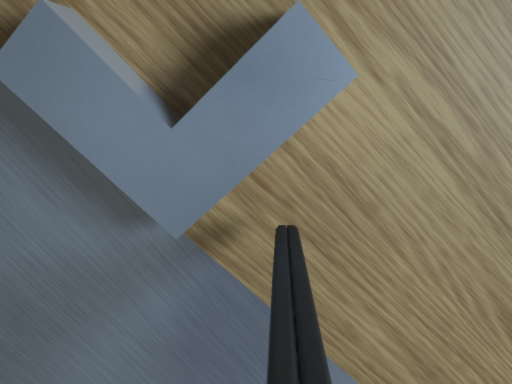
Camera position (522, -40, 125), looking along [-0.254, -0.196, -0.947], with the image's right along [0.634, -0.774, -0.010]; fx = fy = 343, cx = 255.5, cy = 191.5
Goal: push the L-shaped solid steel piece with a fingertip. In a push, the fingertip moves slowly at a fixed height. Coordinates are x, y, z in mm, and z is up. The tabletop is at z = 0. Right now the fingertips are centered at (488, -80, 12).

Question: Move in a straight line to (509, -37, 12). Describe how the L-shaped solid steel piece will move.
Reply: It slides, and turns counterclockwise by about 15° (seen from above).
